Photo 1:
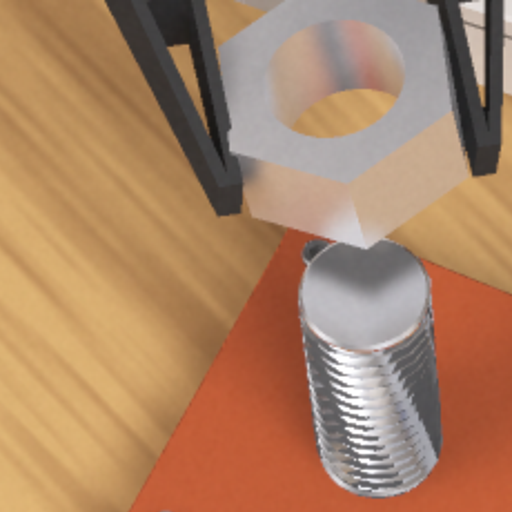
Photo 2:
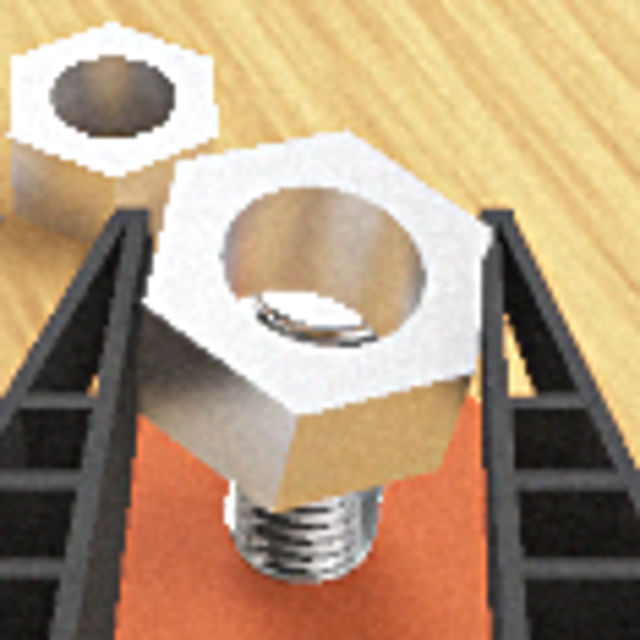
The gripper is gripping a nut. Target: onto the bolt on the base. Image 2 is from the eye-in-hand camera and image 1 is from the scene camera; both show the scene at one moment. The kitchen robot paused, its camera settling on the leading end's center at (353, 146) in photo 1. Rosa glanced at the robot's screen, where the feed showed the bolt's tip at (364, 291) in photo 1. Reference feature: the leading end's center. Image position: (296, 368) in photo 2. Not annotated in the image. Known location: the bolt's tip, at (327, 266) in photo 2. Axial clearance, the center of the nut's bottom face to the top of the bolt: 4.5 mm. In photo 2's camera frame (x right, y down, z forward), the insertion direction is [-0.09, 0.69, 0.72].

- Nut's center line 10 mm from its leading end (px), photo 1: (339, 96)
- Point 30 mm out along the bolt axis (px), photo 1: (350, 154)
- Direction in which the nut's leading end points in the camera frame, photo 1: [0.15, 0.46, 0.87]
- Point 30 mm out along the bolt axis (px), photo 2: (353, 0)
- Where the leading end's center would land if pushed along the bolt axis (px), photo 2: (293, 404)
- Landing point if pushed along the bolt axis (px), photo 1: (355, 166)

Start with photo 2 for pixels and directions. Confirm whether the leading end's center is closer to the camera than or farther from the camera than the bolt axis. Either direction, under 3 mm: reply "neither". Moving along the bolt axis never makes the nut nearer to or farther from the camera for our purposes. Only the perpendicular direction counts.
Closer

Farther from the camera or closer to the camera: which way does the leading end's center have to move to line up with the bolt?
Farther

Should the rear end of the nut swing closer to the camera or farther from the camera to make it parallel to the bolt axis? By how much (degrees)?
4° farther

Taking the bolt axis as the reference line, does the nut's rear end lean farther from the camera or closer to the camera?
Closer

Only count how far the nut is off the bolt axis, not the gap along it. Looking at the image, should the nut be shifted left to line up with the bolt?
No

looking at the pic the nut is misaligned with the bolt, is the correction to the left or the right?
to the right

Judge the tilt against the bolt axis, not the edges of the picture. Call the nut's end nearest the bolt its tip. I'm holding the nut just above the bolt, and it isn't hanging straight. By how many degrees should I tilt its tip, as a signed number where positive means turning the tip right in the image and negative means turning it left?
6°

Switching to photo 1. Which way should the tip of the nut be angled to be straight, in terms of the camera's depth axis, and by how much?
Away from the camera, 4°

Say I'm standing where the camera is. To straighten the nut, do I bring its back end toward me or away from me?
Toward

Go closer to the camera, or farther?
Closer.

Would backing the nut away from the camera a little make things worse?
Yes
